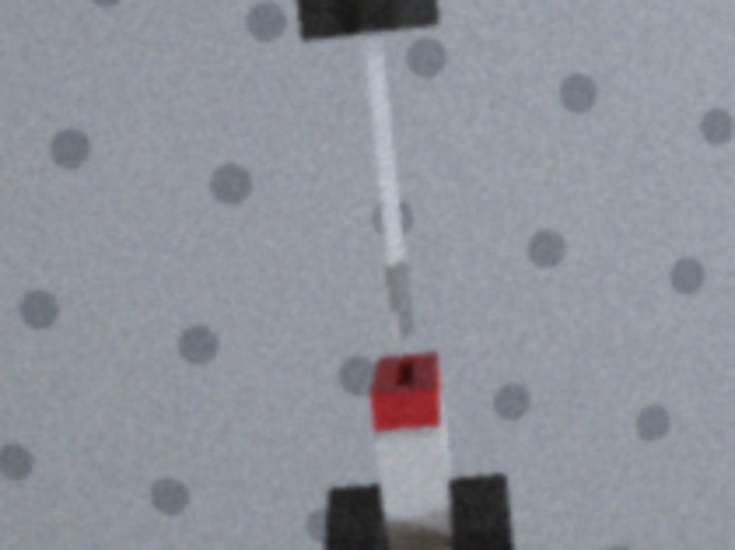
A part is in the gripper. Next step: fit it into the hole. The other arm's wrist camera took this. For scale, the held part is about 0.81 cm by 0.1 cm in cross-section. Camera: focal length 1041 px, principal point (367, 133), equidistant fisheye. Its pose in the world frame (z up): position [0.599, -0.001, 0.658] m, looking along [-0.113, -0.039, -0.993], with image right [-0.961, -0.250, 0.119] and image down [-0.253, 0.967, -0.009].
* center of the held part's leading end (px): (404, 337)
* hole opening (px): (405, 372)
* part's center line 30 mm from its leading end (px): (379, 111)
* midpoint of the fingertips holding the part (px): (368, 33)
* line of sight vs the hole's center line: 71°
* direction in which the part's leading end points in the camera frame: [0.11, 0.99, -0.06]
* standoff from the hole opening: 4.2 mm
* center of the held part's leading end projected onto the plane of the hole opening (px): (407, 367)
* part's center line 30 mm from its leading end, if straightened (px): (378, 111)
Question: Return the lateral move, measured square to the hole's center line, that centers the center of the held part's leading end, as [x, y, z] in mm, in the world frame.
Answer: [0.5, 0.4, 2.0]
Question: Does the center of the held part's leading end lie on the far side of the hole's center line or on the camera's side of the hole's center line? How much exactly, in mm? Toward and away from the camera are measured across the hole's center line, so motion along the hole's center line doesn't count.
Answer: far side, 2.0 mm
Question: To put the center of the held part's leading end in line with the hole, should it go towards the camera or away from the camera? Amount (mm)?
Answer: towards, 2.0 mm
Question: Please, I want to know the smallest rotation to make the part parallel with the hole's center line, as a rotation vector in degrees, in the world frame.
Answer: [-8, -3, 1]
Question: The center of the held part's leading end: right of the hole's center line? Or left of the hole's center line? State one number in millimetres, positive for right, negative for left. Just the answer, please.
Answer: 0.3
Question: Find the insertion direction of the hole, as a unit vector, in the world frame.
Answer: [-0.37, 0.92, -0.09]
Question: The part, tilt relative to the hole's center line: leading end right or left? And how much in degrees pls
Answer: 0°
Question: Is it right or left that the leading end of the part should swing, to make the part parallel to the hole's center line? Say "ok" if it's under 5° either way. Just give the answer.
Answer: ok
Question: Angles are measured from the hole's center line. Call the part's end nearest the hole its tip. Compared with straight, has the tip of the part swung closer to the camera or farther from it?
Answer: closer
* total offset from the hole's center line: 2.1 mm
